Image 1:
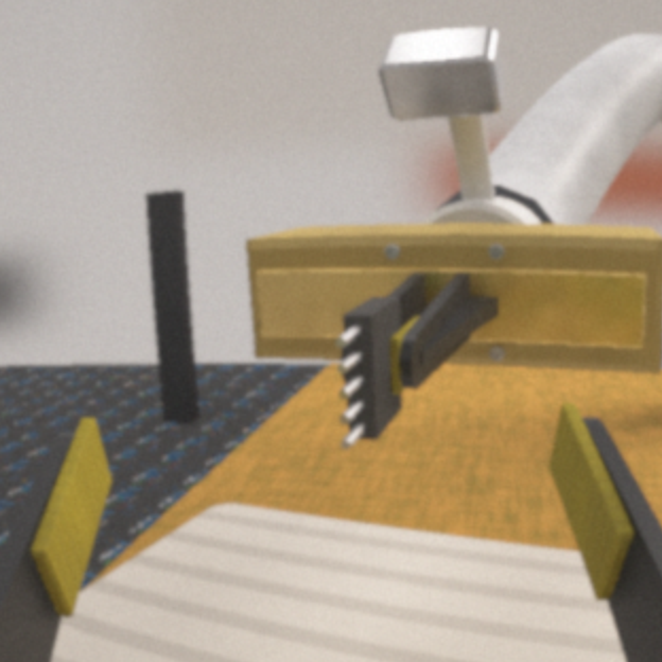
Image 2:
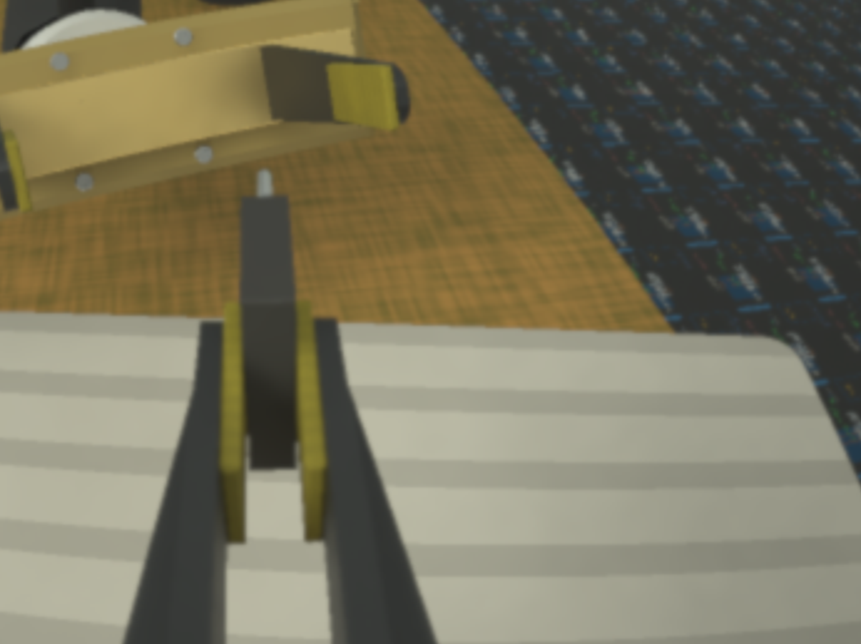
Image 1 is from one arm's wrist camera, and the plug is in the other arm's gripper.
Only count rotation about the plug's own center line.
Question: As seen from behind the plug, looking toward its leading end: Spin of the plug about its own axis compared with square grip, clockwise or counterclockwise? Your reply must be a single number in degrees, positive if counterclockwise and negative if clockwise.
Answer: 0
